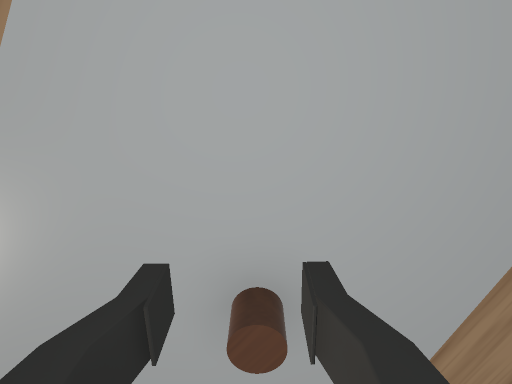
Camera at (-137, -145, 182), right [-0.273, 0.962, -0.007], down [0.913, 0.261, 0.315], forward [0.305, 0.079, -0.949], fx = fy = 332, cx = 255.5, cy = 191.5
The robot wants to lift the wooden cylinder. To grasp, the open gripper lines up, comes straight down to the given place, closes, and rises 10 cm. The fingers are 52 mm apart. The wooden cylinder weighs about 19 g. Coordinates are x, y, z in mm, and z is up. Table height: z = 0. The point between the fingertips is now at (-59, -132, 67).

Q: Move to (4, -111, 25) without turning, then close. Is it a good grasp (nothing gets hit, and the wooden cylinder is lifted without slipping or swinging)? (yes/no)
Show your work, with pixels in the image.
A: Open fingertips: (203, 342) and (291, 341)
Their height above the table: 25 mm
Way in: clear.
The fingers overlap it by 10 mm from their tips.
Width at the pads: 34 mm
Once gripped, the pads press on it head-on.
Weight: about 19 g
Center of mass: (257, 328), 4 mm horizontally from the middle of where it's gripped
The pads can hold that.
Answer: yes
